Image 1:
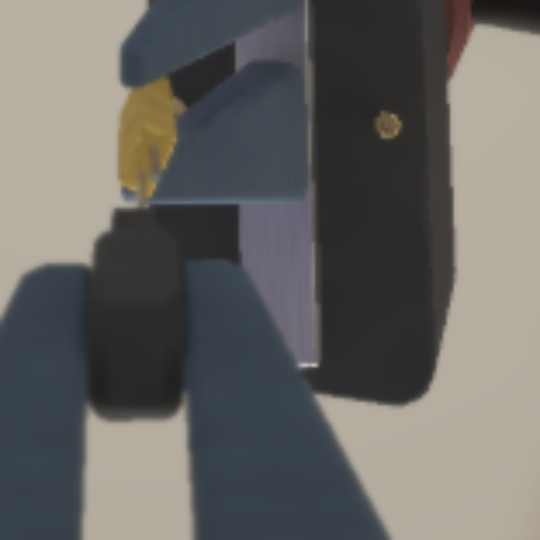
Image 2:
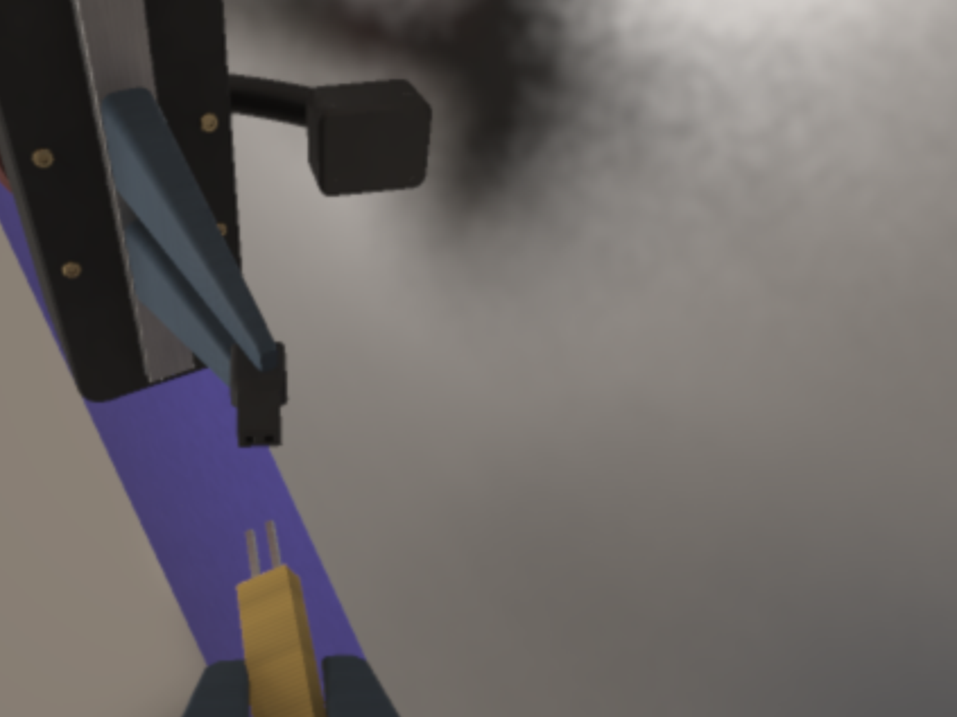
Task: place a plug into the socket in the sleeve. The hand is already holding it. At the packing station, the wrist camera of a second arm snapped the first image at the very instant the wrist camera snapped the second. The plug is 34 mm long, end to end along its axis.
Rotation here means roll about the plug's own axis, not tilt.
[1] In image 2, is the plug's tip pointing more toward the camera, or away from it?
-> away
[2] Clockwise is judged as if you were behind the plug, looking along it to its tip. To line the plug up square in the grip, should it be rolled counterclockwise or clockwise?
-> clockwise
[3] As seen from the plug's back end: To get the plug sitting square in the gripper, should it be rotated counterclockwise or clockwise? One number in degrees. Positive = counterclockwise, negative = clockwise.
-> -26
